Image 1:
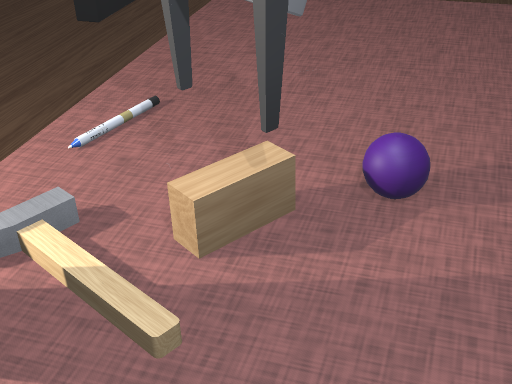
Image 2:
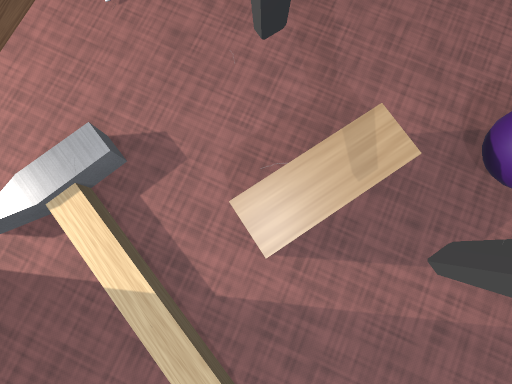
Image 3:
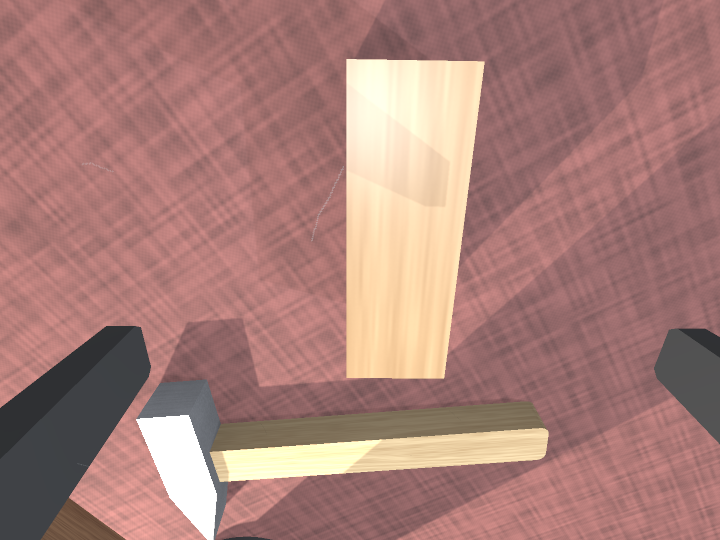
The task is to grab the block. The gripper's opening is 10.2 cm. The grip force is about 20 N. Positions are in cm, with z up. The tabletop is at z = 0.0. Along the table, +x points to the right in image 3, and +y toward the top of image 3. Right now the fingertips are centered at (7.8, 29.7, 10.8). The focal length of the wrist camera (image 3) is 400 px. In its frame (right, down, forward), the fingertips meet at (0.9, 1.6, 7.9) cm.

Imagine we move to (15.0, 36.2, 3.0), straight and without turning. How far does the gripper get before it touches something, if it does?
About 8.5 cm

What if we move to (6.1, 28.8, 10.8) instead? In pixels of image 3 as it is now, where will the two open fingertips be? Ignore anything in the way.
(71, 383) and (565, 384)

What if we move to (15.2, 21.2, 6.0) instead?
(439, 454) and (695, 454)
